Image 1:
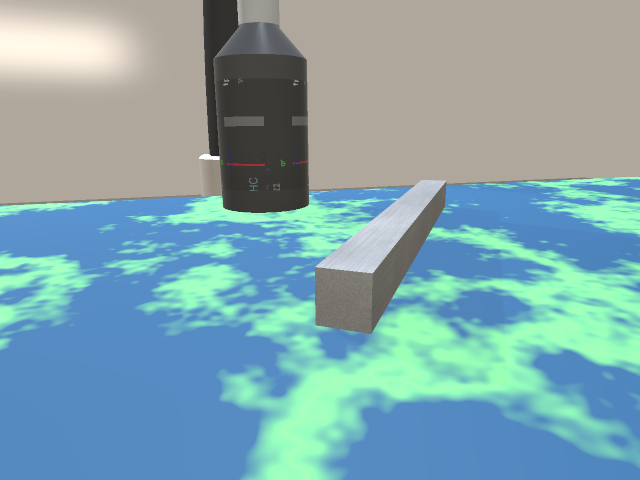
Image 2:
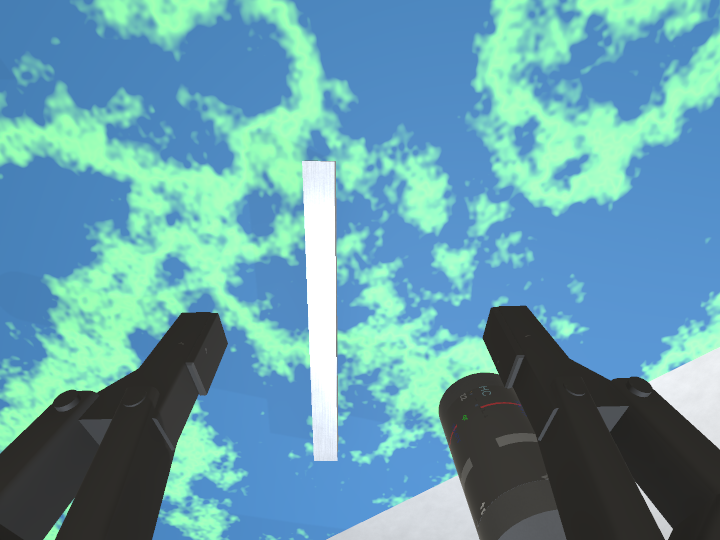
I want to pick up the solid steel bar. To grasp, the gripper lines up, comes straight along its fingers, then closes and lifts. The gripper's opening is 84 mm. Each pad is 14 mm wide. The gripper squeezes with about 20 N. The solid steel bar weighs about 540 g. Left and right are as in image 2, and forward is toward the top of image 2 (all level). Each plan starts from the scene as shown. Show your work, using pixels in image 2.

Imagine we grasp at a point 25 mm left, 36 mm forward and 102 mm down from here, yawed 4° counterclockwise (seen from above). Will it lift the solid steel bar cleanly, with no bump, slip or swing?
Open fingertips: (236, 189) and (382, 177)
Their height above the table: 11 mm
Way in: clear.
The fingers overlap it by 9 mm from their tips.
Width at the pads: 18 mm
Once gripped, the pads press on it head-on.
Weight: about 540 g
Center of mass: (323, 328)
That's more twist than the pads can resist.
Answer: No.

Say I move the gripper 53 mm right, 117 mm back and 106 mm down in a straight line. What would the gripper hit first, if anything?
Path of the gripper's tip: (355, 325) to (426, 396)
Height above the table: 113 mm to 7 mm
After 111 mm, a finger hits the bottle at (557, 507).
Answer: The bottle
